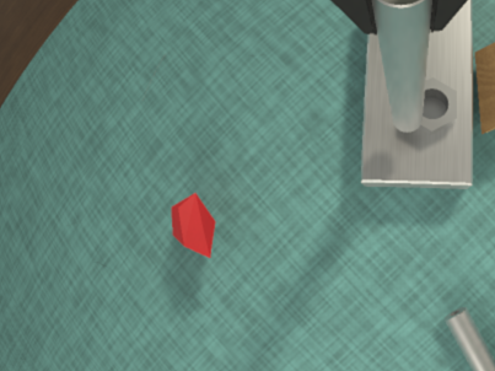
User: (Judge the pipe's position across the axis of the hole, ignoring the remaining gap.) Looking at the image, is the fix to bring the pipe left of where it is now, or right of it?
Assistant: The fix is to bring it right.

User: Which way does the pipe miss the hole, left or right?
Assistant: left

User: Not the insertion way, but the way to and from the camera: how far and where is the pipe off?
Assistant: 12 mm too close to the camera

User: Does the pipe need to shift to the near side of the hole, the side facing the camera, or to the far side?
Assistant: far
